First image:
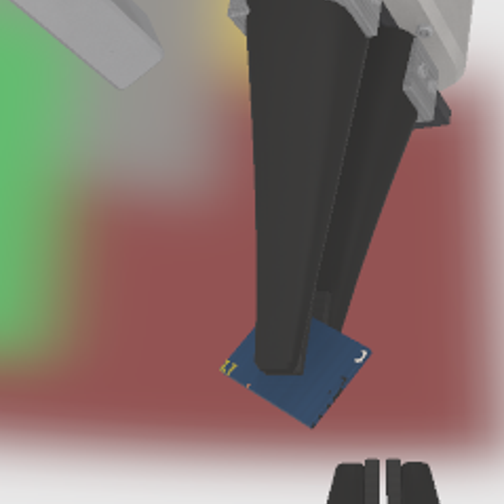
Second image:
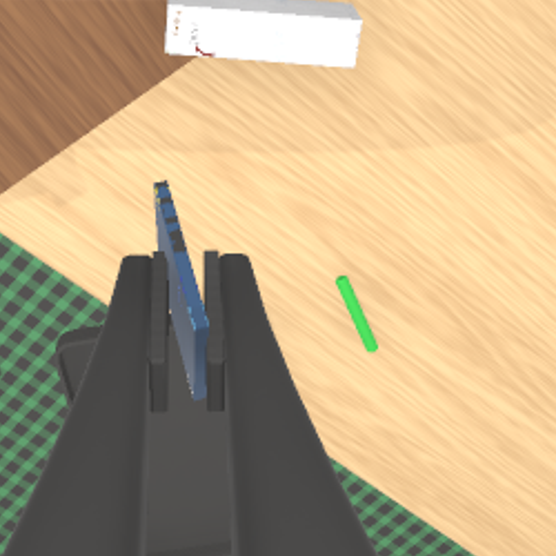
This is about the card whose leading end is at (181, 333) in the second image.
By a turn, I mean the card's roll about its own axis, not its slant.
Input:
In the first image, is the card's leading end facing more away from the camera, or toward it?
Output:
toward
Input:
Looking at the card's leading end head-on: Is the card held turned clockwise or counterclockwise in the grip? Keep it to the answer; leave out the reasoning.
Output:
clockwise
